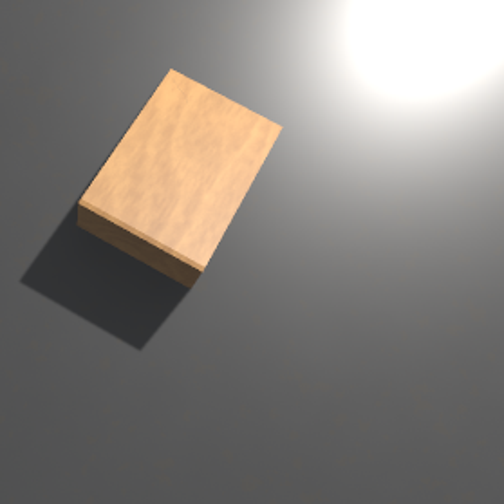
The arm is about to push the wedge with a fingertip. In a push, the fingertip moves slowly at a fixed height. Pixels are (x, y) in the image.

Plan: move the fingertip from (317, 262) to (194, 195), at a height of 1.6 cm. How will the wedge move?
It slides along with almost no turn.
